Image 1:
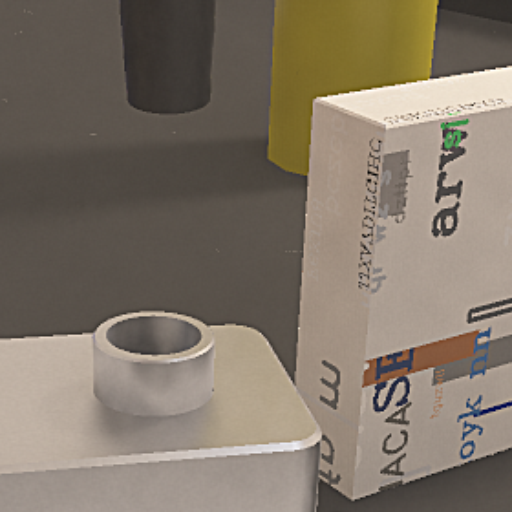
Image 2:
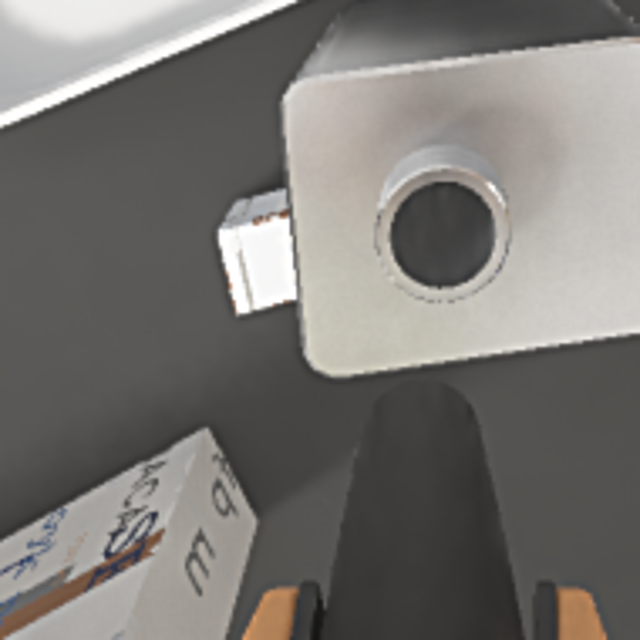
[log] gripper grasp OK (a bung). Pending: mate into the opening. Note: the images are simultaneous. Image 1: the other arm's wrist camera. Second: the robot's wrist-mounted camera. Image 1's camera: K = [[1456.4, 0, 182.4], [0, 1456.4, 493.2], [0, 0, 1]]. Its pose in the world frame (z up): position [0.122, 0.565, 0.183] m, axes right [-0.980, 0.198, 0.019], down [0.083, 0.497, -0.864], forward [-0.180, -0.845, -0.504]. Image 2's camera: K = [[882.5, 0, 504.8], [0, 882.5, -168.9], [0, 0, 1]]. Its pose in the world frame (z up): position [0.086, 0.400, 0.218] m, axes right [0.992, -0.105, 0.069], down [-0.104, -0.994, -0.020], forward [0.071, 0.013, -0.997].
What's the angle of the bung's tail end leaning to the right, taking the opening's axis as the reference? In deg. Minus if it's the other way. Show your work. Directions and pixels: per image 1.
Tip at [168, 98]
10 mm back along its center line: [168, 36]
If it were straight, that would be at [169, 34]
The difference has a component of 1.6 px to the left
At about 6.4 px/mm, that's 1.6 / 6.4 = 0.2 mm
Its tail end leans asin(0.2 / 10) = 1° that way, so its tip points to the right
Final answer: -1
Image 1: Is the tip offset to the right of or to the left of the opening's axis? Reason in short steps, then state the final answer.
Tip at [168, 98], opening at [153, 335]
Gap along the axis ≈ 38.5 mm
Pushed straight in, it lands at [165, 320]
Its miss has a component of 11.5 px to the right
Scale that way ≈ 5.83 px/mm
Offset = 11.5 / 5.83 = 2.0 mm
Final answer: right
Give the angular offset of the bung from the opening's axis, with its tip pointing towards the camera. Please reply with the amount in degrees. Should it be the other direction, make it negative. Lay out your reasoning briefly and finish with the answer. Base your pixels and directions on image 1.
Tip at [168, 98]
10 mm back along its center line: [168, 36]
If it were straight, that would be at [169, 34]
The difference has a component of 1.5 px nearer to the camera
At about 1.49 px/mm, that's 1.5 / 1.49 = 1.0 mm
Its tail end leans asin(1.0 / 10) = 6° that way, so its tip points further from the camera
Final answer: -6
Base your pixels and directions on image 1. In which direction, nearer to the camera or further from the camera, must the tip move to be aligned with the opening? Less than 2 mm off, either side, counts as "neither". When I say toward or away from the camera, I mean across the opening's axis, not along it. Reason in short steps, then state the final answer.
Image 1: tip at [168, 98], opening at [153, 335]
Image 2: tip at [419, 444], opening at [443, 234]
Let g be the gap along the axis, d the offset away from image 1's camera, and s the offset to the right in image 1
s ≈ 2.0 mm
In image 1 it looks 37.6 mm out along the axis: 0.91 g + 0.41 d = 37.6
In image 2 it looks 20.6 mm out along the axis: 0.4 g + 0.91 d - 0.08 s = 20.6
Solving: g = 38.7 mm, d = 5.8 mm
Final answer: nearer
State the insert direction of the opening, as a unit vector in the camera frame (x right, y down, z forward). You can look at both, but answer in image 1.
[-0.02, 0.86, 0.50]
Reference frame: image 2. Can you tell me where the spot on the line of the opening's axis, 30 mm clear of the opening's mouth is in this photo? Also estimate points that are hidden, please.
[442, 345]
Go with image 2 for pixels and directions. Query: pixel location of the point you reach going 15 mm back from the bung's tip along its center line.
[421, 536]
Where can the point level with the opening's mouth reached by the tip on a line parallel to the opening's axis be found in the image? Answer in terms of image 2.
[426, 274]
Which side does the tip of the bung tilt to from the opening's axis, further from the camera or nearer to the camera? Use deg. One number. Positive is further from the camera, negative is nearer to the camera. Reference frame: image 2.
+6
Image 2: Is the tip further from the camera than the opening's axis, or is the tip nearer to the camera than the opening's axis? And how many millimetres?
5.9 mm further
